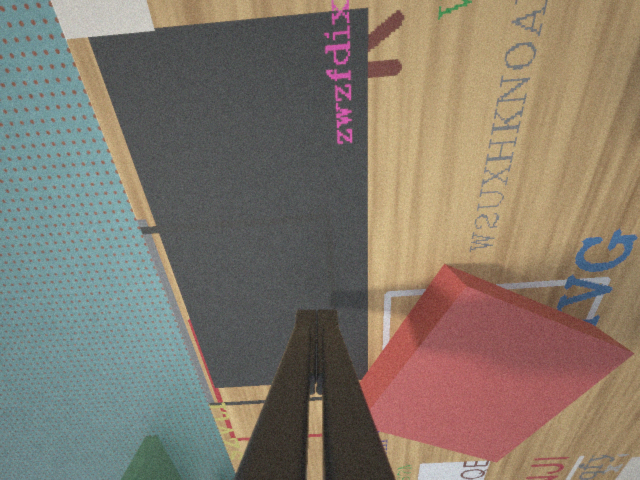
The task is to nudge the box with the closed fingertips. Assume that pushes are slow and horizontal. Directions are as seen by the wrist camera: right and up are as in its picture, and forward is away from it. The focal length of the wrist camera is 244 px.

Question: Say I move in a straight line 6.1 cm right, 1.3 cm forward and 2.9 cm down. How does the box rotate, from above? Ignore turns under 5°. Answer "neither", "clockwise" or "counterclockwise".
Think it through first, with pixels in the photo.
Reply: The push goes from (316, 318) to (428, 363).
In the photo, it goes mostly right.
The center of mass is at (473, 375). Projected to the push's height, it's at (478, 382).
The push's line passes through the center of mass.
Pushing right, through the center of mass, slides it with almost no turn.
Answer: neither

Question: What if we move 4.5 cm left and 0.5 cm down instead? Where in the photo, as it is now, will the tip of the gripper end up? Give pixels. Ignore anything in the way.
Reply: (225, 327)
